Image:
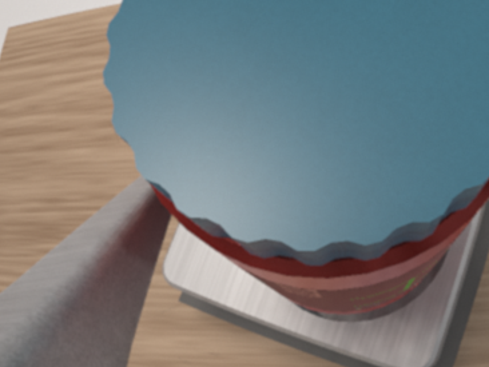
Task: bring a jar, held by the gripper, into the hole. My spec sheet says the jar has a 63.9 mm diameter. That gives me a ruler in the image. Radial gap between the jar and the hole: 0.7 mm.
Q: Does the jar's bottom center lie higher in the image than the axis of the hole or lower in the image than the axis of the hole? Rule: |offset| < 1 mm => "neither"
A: neither
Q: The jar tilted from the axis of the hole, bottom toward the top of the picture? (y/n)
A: Yes
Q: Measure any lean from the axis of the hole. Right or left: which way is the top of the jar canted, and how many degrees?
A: Right, 9 degrees
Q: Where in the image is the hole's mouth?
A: (351, 221)
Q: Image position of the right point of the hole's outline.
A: (452, 215)
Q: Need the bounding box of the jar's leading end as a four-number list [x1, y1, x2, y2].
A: [245, 118, 441, 307]
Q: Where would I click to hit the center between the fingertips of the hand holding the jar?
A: (332, 126)
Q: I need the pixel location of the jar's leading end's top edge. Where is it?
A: (343, 117)
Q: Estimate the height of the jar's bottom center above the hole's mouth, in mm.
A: 14 mm
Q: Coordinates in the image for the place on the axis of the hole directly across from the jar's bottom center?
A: (343, 210)
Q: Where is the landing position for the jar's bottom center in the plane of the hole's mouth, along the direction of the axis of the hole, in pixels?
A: (351, 219)
